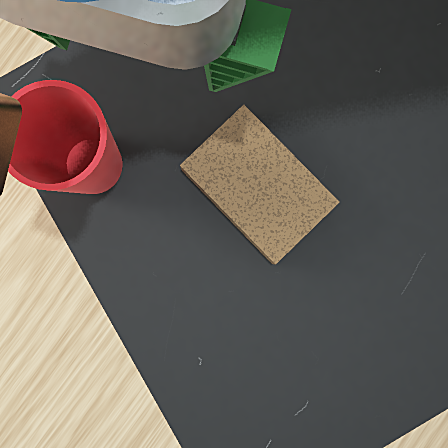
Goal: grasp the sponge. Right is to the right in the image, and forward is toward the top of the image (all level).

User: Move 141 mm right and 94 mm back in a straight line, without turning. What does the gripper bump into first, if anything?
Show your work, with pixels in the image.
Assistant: Path of the gripper's tip: [141, 57] to [413, 235]
Height above the table: 118 mm to 118 mm
Nothing is in the way.
Answer: Nothing
